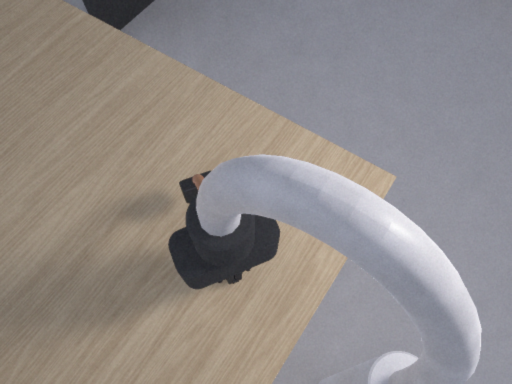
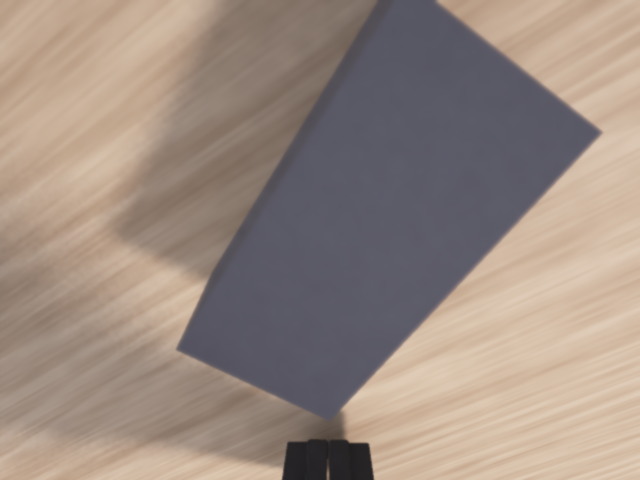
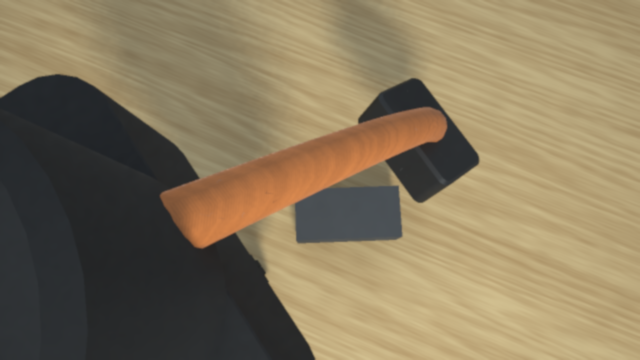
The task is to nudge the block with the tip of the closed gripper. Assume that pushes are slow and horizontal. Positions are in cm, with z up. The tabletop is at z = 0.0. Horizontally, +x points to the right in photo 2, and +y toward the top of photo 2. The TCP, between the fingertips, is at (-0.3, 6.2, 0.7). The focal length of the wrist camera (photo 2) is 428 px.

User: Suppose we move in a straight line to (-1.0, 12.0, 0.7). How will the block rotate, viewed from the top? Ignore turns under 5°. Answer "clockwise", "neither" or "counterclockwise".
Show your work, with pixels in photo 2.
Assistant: The push goes from (328, 469) to (297, 288).
In photo 2, it goes mostly up.
The center of mass is at (354, 221). Projected to the push's height, it's at (353, 209).
The push's line passes left of the center of mass.
Pushing up, left of the center of mass, turns it clockwise.
Answer: clockwise

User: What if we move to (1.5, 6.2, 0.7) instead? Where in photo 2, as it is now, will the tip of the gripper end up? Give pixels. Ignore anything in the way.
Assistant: (397, 471)

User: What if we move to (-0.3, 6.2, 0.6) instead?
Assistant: (328, 464)
